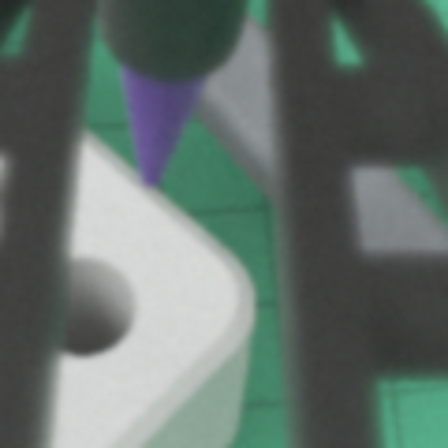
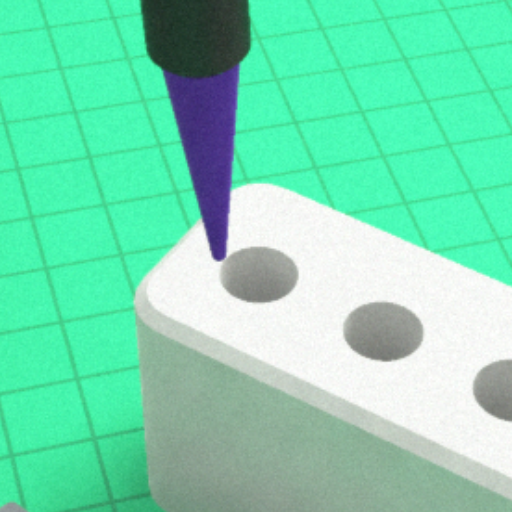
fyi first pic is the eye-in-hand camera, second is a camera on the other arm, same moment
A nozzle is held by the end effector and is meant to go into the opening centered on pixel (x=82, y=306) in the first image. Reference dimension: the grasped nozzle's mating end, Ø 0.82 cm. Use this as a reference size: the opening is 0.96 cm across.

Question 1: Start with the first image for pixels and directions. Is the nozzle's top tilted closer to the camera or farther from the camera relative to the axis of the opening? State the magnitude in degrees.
0°
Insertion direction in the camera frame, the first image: [-0.02, 0.58, 0.81]
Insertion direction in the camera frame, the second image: [-0.06, 0.62, 0.78]
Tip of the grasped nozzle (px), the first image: (150, 179)
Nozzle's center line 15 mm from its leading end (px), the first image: (160, 103)
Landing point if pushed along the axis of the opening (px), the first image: (150, 229)

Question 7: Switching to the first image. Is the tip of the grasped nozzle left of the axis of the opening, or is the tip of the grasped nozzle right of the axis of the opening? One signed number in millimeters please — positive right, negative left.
6.4

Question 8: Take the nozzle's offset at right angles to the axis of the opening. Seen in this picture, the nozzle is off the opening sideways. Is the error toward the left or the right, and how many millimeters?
Toward the right, 6.4 mm
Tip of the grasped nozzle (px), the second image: (219, 256)
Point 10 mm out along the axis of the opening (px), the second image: (259, 212)

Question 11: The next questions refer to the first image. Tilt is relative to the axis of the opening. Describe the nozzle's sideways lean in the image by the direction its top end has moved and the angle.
Right, 3°
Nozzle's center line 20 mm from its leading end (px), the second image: (205, 115)

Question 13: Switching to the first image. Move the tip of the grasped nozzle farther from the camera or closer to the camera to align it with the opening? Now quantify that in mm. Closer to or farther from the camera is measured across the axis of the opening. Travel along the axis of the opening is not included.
7.1 mm closer

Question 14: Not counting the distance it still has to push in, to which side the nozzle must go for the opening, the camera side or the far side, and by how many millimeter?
To the camera side, 7.1 mm.
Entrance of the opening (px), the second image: (258, 274)
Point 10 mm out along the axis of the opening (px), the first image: (78, 267)
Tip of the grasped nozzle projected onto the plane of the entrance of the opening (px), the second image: (220, 325)

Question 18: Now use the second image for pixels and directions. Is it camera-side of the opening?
Yes.

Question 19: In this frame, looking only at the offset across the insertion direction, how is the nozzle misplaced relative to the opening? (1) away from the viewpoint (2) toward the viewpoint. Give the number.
2
